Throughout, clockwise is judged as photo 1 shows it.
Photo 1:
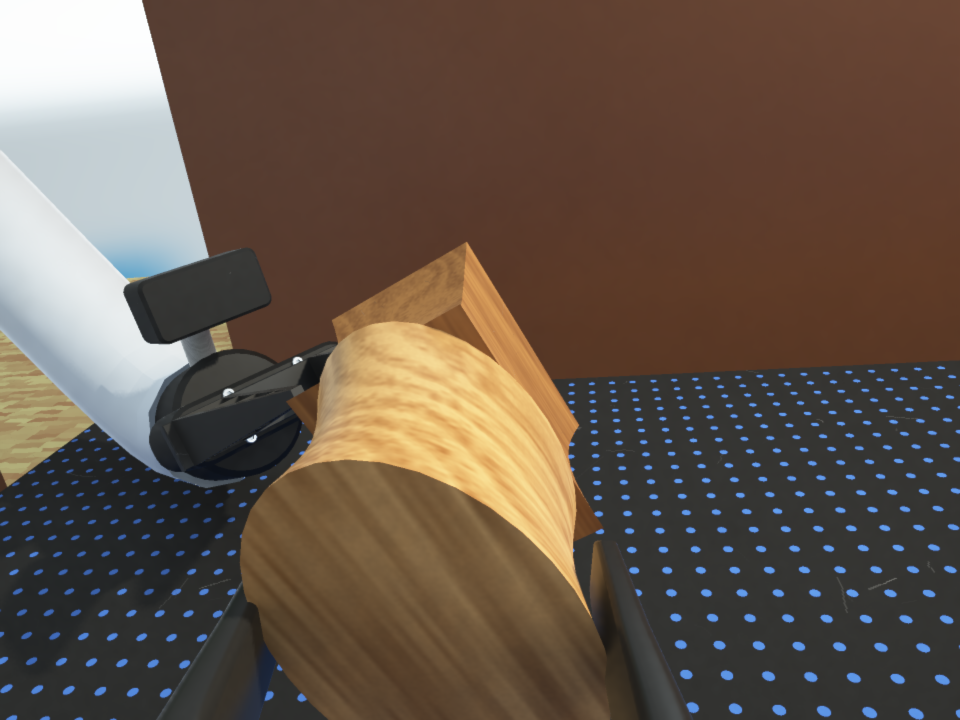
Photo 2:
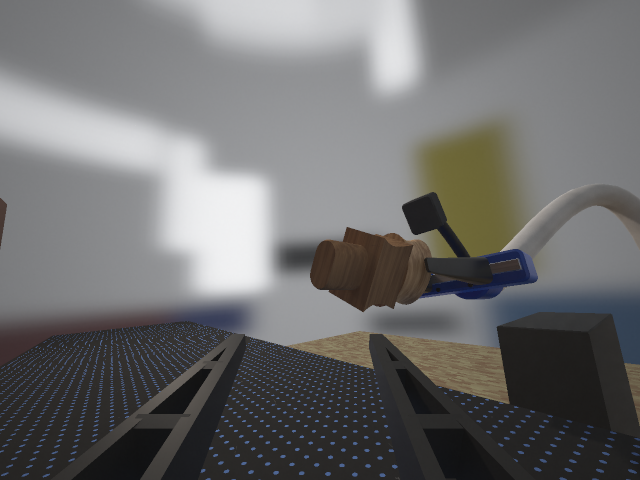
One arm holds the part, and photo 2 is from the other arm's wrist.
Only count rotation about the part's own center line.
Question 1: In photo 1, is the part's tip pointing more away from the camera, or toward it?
Away

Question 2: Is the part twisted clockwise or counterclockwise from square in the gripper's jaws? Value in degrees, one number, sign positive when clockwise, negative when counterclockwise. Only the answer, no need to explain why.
-31
